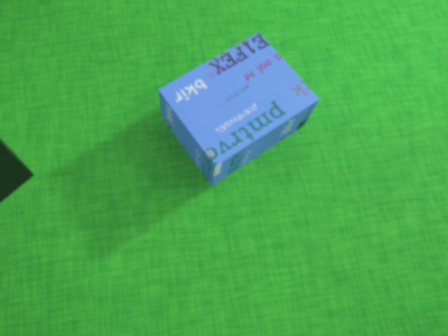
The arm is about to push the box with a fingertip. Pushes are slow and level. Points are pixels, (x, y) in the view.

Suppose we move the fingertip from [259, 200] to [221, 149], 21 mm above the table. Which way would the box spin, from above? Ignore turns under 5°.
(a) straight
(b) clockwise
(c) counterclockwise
b
